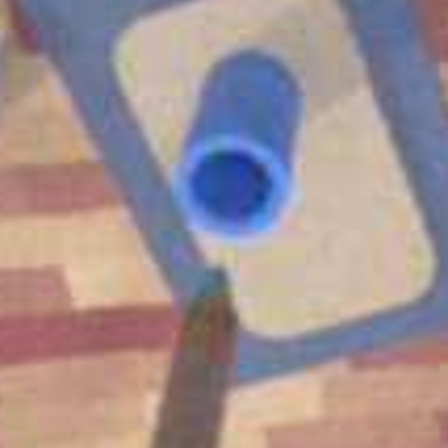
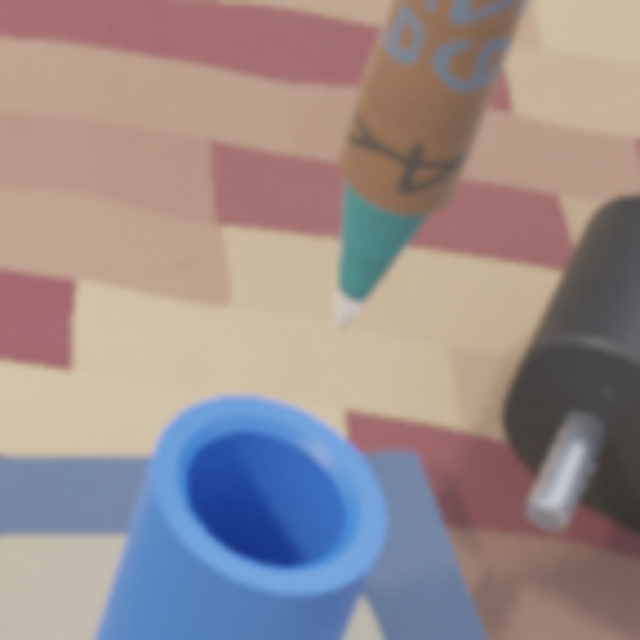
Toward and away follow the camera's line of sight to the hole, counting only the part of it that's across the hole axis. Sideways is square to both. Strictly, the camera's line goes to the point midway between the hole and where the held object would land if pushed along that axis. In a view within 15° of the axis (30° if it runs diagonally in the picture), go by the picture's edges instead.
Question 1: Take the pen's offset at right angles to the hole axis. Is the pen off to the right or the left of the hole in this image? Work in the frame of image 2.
The right
